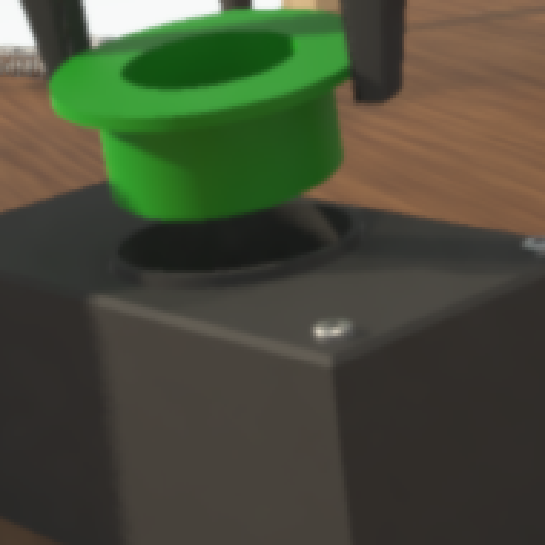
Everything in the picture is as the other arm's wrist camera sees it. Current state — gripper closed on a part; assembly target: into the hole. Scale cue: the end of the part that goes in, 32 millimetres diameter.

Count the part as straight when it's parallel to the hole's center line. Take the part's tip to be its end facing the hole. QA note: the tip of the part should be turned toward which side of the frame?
Left
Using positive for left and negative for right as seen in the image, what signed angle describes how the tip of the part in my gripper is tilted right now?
-2°
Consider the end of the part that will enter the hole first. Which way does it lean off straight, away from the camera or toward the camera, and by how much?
Away from the camera, 7°
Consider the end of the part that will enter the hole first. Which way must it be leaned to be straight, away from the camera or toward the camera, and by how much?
Toward the camera, 7°
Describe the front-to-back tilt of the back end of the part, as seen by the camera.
Leaning toward the camera
